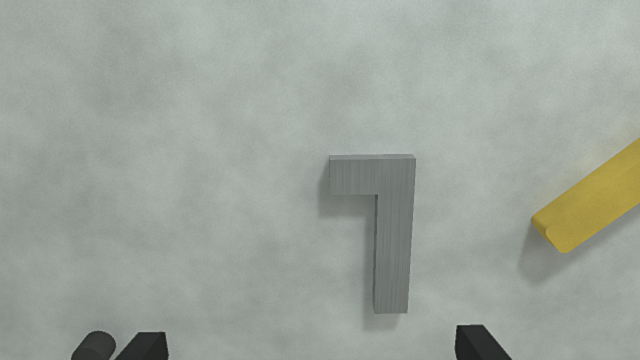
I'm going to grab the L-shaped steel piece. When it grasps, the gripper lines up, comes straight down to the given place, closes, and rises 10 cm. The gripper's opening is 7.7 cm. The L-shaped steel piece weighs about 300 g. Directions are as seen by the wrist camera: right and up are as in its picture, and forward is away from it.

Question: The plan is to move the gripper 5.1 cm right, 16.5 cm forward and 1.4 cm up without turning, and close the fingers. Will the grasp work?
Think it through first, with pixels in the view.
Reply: Open fingertips: (335, 224) and (452, 221)
Their height above the table: 0.5 cm
Way in: clear.
The fingers overlap it by 0.7 cm from their tips.
Width at the pads: 2.2 cm
Once gripped, the pads press on it head-on.
Weight: about 300 g
Center of mass: (384, 224), 0.6 cm horizontally from the middle of where it's gripped
The pads can hold that.
Answer: Yes
